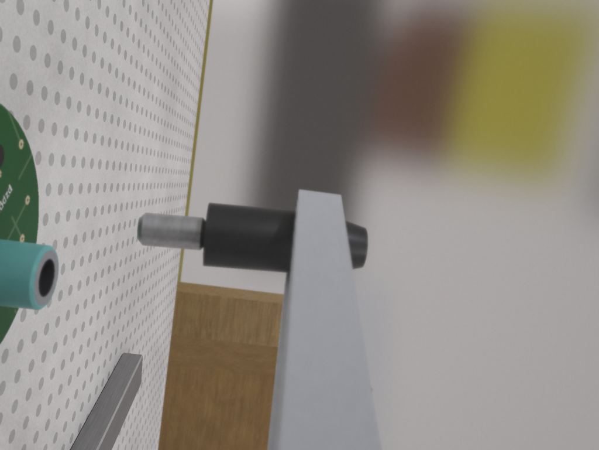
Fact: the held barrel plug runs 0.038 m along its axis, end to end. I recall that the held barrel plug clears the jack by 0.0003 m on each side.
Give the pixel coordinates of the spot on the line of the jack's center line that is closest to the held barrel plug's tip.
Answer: (127, 287)

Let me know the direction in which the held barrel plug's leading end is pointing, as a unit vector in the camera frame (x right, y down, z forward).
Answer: [-0.99, -0.09, -0.11]

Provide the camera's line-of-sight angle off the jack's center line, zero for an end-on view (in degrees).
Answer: 69

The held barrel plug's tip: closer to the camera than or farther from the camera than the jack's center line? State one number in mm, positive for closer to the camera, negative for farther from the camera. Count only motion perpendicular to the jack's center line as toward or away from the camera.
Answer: -2

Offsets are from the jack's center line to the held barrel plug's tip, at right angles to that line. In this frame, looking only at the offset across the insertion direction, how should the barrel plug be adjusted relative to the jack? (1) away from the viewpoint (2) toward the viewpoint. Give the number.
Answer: 2

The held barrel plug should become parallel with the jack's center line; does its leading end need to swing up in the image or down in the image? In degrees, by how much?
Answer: 2° up

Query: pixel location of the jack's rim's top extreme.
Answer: (49, 258)

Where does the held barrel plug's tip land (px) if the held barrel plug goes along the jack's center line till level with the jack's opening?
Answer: (60, 218)

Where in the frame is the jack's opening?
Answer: (46, 277)

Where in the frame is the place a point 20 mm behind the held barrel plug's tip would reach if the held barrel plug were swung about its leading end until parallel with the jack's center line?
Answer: (259, 243)

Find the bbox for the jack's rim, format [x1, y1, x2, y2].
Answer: [38, 258, 54, 296]

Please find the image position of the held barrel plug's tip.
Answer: (139, 228)

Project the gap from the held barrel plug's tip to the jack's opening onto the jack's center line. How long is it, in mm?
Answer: 13 mm

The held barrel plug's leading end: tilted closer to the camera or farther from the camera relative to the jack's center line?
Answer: Closer

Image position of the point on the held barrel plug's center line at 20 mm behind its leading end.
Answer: (259, 238)
